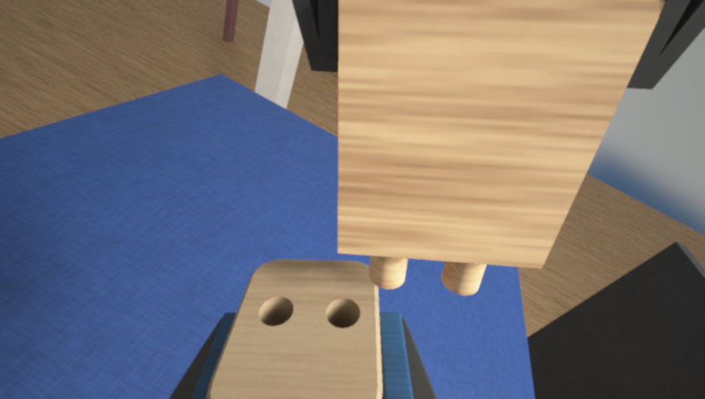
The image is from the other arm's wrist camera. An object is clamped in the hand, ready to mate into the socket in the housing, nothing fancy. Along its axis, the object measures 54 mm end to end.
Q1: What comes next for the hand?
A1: Tilt the object's back end 3 degrees towards the camera, pivoting on its tip. Twist it 3 degrees counterclockwise, as seen from its back end. Shift the object 26 mm left and 2 mm towards the camera. Then slide it straight in.
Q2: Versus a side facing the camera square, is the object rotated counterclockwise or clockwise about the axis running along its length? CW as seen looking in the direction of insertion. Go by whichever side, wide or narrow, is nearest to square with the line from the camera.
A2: counterclockwise
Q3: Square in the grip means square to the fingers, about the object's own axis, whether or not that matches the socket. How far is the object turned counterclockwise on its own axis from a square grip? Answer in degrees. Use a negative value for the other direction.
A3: +3
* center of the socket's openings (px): (309, 311)
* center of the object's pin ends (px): (422, 280)
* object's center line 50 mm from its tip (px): (474, 25)
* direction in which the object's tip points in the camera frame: [-0.03, 0.85, 0.53]
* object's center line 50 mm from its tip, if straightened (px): (470, 27)
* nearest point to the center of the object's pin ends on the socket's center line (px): (306, 282)
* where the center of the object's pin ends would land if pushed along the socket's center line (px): (417, 308)
